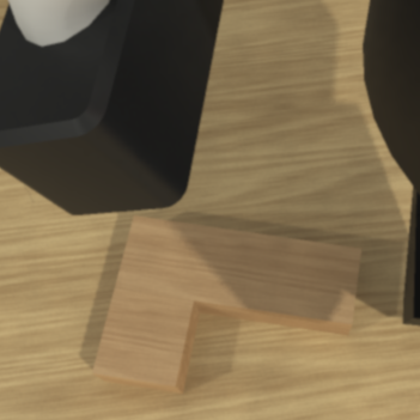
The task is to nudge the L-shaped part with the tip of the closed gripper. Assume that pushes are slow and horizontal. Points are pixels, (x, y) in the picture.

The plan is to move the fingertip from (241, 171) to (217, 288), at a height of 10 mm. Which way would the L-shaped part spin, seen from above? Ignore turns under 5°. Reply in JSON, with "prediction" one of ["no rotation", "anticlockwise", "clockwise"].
{"prediction": "no rotation"}
